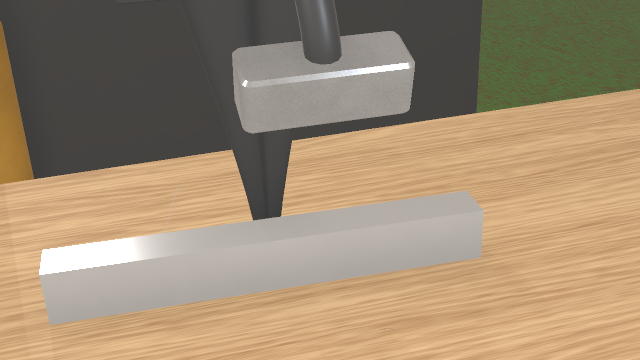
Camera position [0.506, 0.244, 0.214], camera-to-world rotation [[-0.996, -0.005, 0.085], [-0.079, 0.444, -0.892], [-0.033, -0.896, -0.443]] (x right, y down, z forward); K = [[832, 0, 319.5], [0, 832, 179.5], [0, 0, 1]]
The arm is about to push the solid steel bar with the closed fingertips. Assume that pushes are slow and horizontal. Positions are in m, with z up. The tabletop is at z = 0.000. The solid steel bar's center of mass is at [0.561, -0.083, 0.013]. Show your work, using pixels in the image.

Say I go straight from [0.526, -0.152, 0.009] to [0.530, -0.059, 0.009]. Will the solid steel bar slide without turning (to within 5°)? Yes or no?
Center of mass: [270, 253]
Path: [352, 193] to [335, 290]
Looking along the push, its line passes 0.032 m left of the center of mass.
Pushing on the left turns it clockwise.
Answer: No
